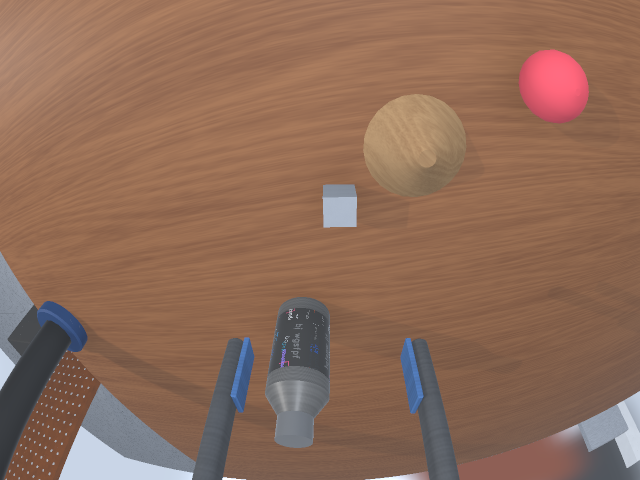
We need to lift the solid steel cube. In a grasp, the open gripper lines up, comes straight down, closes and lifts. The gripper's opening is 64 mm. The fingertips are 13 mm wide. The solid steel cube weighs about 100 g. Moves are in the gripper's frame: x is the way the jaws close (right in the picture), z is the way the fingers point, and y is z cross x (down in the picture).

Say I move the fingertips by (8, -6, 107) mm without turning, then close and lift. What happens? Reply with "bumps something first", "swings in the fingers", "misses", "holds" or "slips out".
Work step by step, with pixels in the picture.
Open fingertips: (292, 216) and (385, 216)
Their height above the table: 29 mm
Way in: clear.
Between the pads: nothing. They close 5 mm short of it.
Answer: misses
